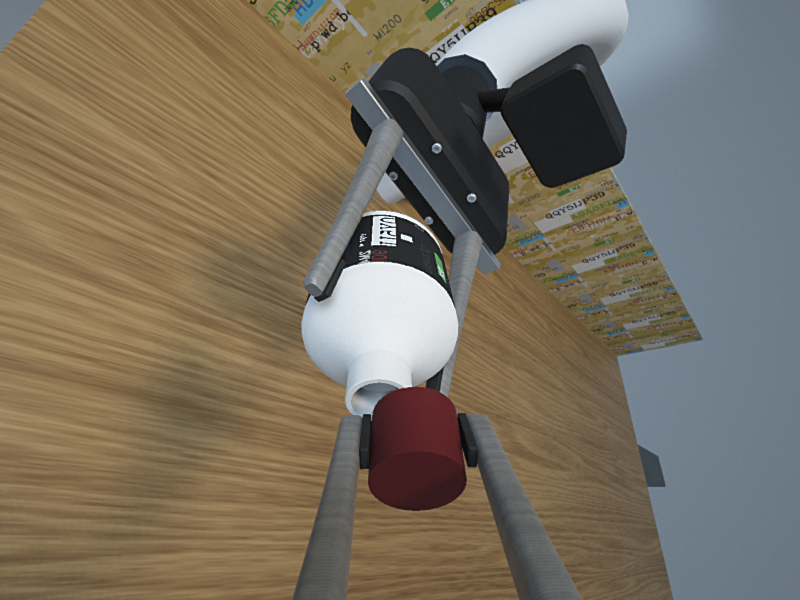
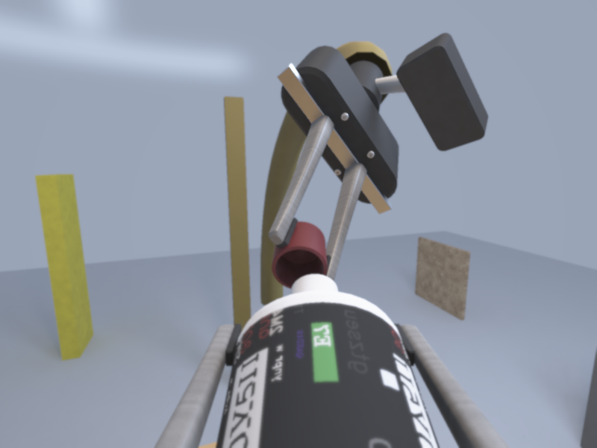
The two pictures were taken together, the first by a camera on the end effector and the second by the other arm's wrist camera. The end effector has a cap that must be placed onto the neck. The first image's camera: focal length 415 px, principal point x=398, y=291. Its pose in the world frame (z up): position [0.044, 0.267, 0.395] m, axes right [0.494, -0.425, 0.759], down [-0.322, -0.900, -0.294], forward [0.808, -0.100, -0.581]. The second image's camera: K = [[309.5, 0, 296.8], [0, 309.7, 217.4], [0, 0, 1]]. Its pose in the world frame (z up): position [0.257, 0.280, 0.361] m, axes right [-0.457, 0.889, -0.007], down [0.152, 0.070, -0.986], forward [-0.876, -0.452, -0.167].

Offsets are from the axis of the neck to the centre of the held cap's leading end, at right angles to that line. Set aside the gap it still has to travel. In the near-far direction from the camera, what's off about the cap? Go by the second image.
It's too near the camera.
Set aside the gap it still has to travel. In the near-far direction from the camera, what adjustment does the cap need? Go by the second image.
Move it farther from the camera.
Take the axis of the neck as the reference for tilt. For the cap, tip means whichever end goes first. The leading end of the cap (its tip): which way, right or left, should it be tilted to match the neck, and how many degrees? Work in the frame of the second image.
Right, 2°
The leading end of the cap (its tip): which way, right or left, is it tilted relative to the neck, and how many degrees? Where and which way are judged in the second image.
Left, 2°
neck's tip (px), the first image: x=379, y=402
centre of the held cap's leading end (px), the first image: x=414, y=416
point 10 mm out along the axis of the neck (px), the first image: x=378, y=428
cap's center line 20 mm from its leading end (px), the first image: x=417, y=476
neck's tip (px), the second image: x=314, y=291
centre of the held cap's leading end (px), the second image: x=299, y=269
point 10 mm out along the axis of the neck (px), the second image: x=313, y=277
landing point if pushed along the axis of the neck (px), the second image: x=299, y=277
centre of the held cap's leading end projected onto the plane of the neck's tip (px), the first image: x=413, y=402
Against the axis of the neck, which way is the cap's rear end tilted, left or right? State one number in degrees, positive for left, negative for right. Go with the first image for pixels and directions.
1
